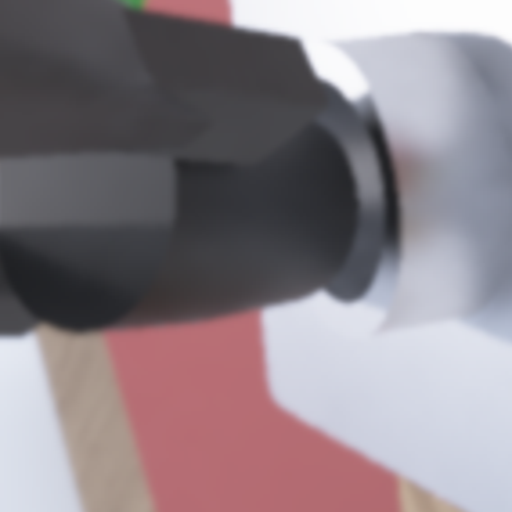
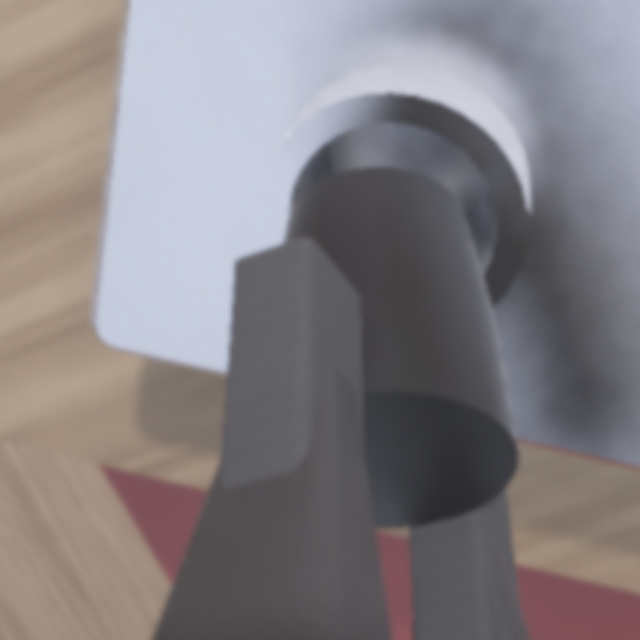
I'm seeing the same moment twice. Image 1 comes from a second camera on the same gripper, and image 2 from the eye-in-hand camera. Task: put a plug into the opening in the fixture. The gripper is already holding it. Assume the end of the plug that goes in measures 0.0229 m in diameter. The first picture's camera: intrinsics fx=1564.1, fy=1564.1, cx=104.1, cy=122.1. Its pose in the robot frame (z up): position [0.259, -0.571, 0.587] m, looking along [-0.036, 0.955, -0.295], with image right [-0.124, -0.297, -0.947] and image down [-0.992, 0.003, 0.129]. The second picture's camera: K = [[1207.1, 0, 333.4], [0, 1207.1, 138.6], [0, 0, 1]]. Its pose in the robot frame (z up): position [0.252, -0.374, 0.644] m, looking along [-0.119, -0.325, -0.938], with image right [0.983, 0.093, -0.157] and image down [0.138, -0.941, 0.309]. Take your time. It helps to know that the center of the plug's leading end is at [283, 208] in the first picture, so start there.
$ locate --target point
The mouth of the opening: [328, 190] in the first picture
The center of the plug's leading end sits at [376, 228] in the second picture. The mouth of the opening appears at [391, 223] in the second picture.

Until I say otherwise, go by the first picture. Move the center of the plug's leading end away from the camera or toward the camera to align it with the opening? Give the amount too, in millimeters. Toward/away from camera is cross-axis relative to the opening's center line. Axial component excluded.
toward, 1.2 mm

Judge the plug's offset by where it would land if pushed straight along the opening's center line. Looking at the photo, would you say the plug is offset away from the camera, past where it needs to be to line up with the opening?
Yes

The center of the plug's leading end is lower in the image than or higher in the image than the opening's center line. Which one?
lower

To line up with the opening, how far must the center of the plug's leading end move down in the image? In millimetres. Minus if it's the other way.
-1.1

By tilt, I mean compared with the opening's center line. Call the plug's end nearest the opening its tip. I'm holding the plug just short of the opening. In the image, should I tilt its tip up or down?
Up

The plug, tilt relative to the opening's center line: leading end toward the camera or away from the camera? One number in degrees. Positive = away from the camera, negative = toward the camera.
+27

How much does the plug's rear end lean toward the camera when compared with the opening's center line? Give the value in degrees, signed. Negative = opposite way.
+27

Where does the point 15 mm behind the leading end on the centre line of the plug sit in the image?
[180, 202]

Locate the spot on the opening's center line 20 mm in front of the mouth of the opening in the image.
[143, 219]

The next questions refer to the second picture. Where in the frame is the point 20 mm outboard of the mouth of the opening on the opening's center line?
[367, 301]

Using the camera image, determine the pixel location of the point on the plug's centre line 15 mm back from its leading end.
[380, 344]

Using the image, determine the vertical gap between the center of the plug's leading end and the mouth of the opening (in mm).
4.7 mm

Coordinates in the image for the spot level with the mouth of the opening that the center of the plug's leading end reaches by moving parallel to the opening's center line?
[381, 212]

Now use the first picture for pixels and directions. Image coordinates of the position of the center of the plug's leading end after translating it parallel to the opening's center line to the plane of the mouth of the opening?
[325, 201]
